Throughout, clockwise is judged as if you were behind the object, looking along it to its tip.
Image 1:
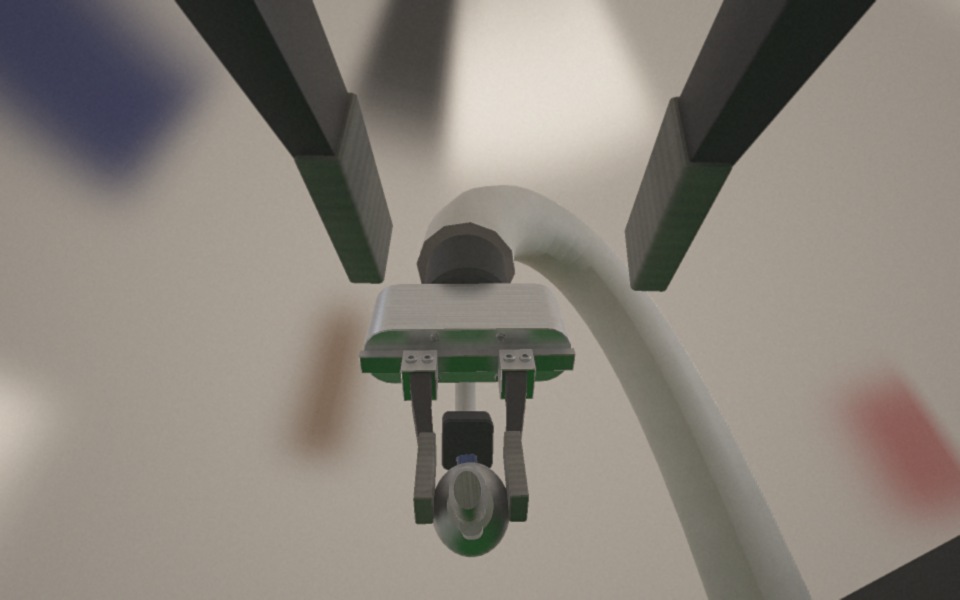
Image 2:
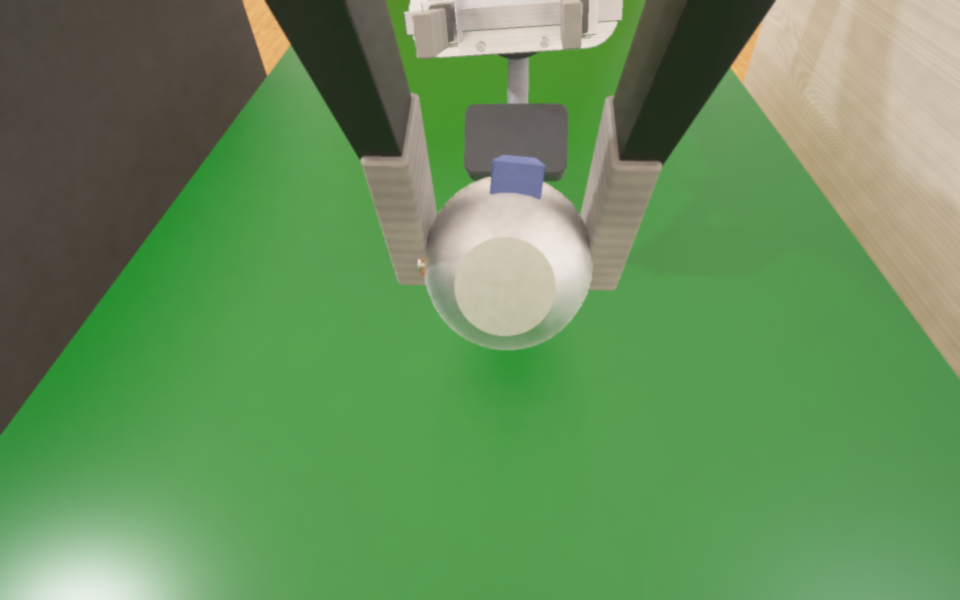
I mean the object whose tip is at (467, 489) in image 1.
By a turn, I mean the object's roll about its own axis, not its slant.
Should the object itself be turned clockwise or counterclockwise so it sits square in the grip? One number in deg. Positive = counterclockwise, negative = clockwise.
4

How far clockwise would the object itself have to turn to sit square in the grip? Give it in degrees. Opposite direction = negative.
-4
